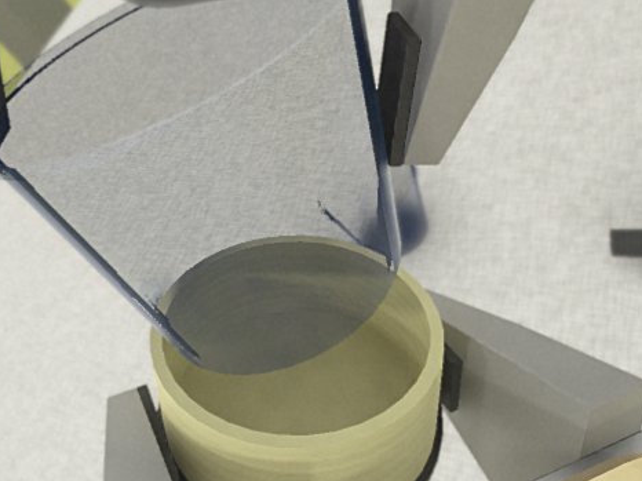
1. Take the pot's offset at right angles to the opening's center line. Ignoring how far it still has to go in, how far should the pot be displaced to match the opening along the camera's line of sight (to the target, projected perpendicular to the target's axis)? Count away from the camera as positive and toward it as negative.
-5.6 mm
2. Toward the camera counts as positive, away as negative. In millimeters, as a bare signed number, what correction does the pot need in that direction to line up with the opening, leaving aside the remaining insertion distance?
5.6
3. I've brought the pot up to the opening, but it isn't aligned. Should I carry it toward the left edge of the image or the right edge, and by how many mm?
The right edge, 2.4 mm
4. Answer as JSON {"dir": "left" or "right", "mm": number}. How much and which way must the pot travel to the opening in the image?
{"dir": "right", "mm": 2.4}
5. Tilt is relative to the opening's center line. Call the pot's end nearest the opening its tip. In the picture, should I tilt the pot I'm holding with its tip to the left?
Yes
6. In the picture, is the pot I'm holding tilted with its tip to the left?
No
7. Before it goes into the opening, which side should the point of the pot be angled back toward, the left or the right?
It should be angled back toward the left.
